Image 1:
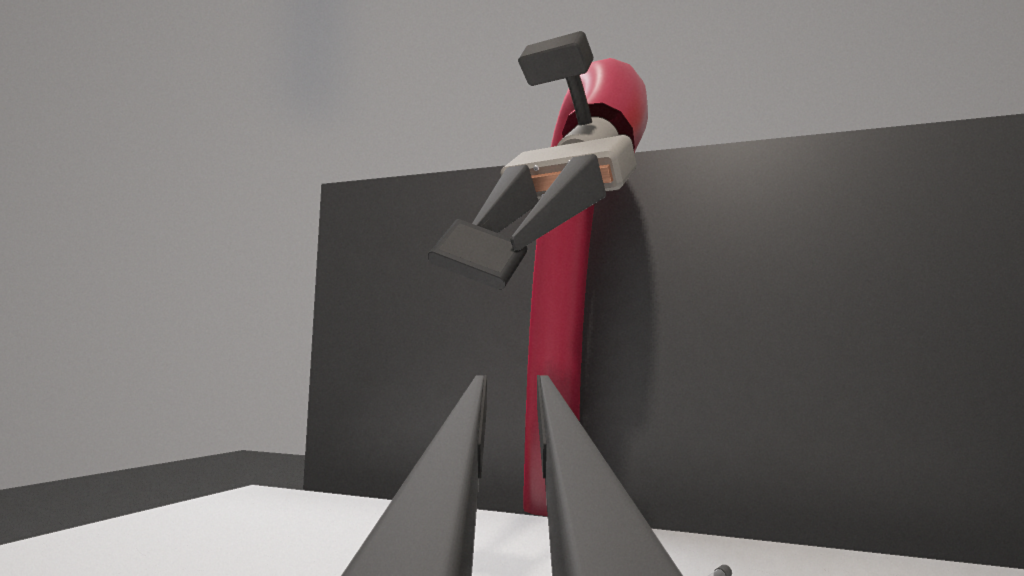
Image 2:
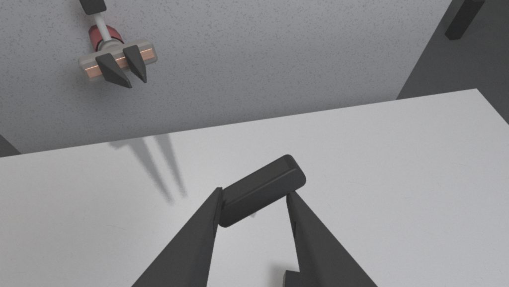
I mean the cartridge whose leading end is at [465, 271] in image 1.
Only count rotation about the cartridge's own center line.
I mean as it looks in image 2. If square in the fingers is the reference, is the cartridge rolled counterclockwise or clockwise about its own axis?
counterclockwise

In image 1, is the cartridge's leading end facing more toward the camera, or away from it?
toward

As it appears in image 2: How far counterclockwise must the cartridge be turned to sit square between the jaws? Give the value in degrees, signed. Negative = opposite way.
-30

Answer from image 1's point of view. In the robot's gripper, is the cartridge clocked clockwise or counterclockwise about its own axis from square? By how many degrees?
clockwise, 30°
